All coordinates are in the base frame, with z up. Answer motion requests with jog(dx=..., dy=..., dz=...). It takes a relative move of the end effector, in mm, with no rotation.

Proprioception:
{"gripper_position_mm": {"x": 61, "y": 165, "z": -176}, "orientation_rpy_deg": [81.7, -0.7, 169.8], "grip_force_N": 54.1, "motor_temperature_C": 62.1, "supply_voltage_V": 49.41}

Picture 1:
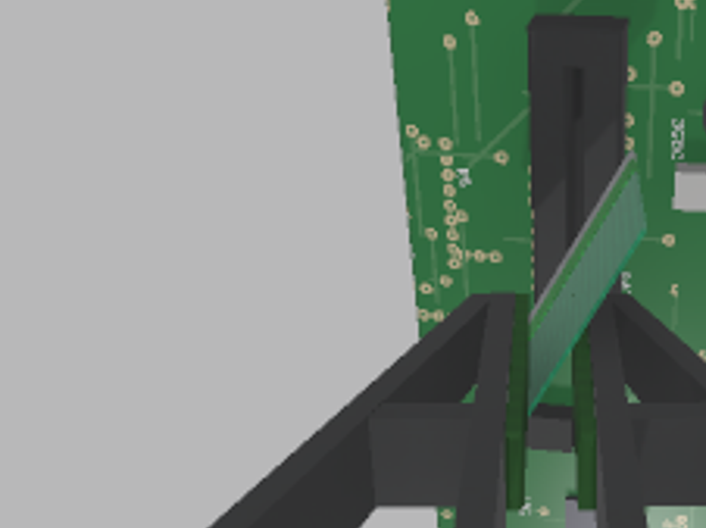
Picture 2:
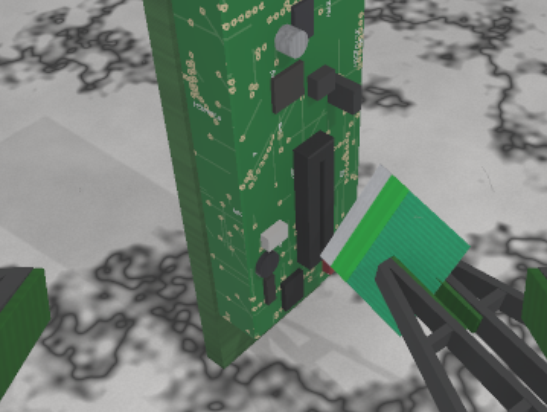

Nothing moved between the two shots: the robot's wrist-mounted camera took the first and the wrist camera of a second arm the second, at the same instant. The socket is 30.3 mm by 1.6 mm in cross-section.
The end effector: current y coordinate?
165 mm
